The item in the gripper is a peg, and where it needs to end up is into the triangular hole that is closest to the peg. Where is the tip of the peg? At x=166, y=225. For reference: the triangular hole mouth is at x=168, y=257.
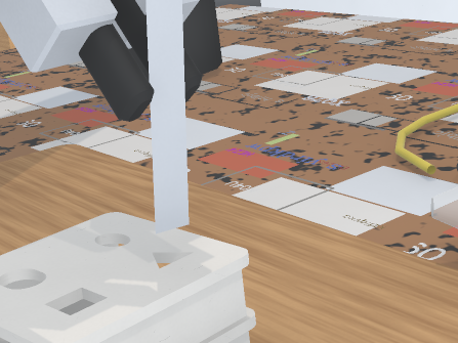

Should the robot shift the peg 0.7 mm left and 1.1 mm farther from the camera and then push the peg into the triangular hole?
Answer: No. Swing the peg's back end 5 degrees left and 3 degrees farther from the camera, pivoting on its tip. Twist it 10 degrees counterclockwise, as seen from its back end. Then make that move, and guide it straight in.
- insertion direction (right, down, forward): [0.09, 0.96, 0.27]
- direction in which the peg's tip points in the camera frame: [-0.01, 0.95, 0.30]
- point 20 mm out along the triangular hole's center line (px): x=158, y=186
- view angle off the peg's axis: 67 degrees
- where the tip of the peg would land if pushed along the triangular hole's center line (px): x=171, y=259
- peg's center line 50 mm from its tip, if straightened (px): x=140, y=35
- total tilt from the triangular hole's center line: 6 degrees
